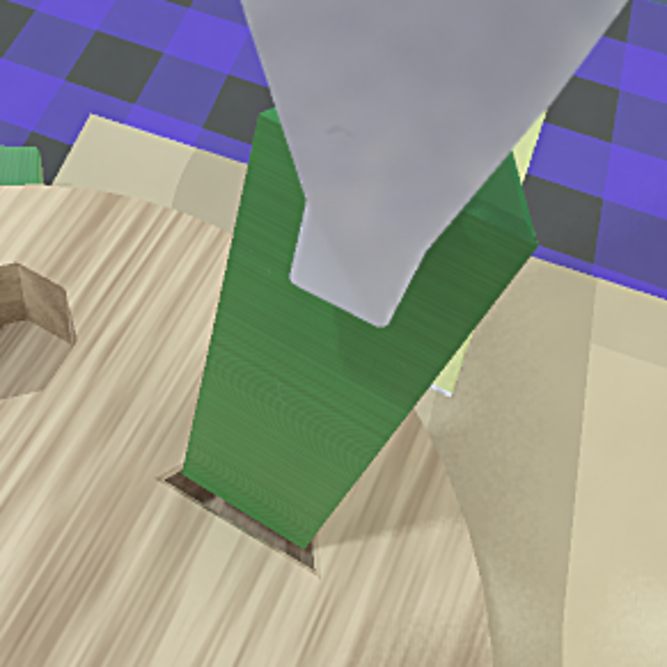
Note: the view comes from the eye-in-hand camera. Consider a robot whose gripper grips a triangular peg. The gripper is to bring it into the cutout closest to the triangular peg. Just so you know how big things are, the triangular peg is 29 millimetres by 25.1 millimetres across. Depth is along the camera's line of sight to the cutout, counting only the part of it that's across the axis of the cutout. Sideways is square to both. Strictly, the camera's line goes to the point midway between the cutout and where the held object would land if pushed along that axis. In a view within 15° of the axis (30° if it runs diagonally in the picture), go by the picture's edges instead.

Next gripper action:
It's lined up and straight, so slide it straight in.
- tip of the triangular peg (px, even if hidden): (258, 478)
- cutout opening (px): (259, 480)
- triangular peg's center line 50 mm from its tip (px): (299, 389)
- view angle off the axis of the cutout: 18°
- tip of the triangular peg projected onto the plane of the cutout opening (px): (258, 479)
